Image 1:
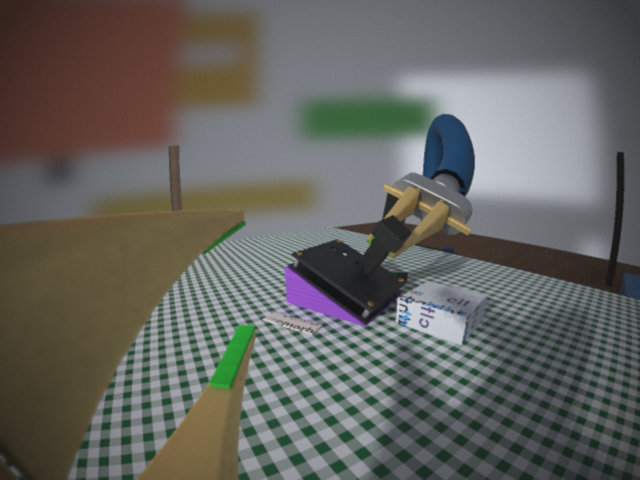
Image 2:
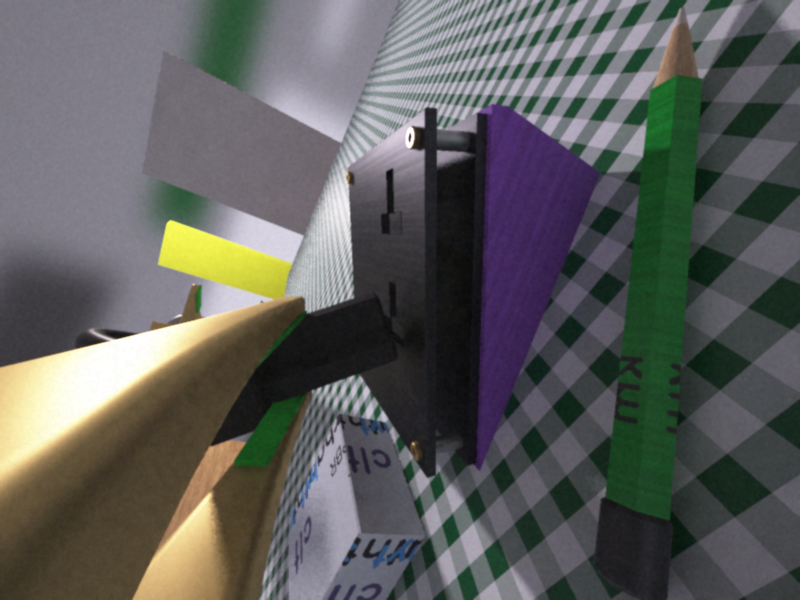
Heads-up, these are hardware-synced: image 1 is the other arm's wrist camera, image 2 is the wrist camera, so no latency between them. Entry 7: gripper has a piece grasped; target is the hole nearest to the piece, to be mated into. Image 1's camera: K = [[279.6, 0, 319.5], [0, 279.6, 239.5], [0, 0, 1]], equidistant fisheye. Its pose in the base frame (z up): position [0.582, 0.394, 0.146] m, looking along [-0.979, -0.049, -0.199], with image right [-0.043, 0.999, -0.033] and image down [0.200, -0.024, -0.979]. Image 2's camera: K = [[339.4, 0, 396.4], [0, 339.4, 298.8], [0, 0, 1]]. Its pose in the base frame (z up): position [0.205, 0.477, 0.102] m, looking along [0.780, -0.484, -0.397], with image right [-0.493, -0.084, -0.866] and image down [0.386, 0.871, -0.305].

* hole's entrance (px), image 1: (363, 267)
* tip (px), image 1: (367, 264)
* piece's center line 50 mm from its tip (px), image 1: (391, 232)
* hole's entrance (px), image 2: (392, 311)
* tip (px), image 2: (385, 320)
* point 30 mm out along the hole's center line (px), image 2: (300, 321)
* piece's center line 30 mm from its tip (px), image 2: (294, 351)
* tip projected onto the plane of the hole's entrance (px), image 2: (396, 319)
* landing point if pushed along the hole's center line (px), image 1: (366, 267)
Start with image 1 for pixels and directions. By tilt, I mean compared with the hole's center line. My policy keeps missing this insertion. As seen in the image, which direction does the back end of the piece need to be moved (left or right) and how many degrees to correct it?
Left, 11.1 degrees
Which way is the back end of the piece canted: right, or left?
It's canted right.
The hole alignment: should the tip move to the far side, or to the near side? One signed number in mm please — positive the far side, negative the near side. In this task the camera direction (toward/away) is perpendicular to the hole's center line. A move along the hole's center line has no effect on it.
-2.6
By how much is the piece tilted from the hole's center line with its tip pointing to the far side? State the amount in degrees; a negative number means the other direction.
+14.3
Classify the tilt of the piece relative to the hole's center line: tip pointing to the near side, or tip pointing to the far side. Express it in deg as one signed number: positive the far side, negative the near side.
+14.3
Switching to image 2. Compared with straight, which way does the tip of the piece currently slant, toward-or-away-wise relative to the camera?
Toward the camera
